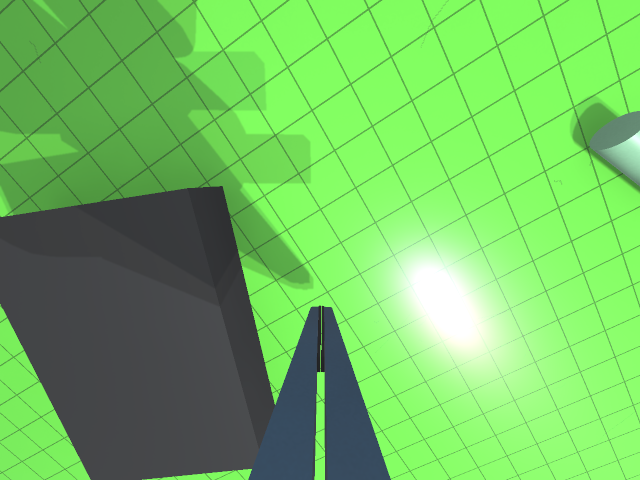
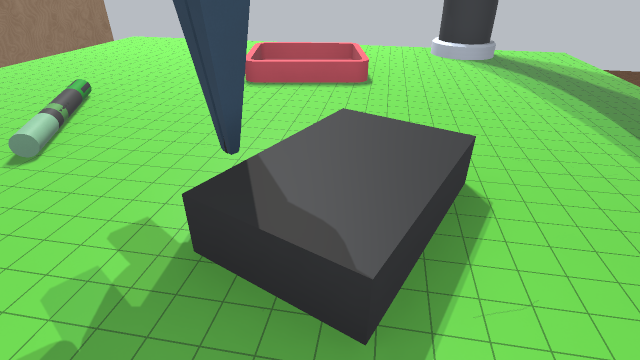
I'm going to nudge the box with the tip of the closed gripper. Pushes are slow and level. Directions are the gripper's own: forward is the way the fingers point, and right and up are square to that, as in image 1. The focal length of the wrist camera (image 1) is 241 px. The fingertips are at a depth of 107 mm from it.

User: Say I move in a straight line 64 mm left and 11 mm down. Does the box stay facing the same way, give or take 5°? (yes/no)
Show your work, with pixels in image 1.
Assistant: The push goes from (321, 311) to (181, 331).
In image 1, it goes mostly left.
The center of mass is at (156, 338).
The push's line passes through the center of mass.
Pushing left, through the center of mass, slides it with almost no turn.
Answer: yes
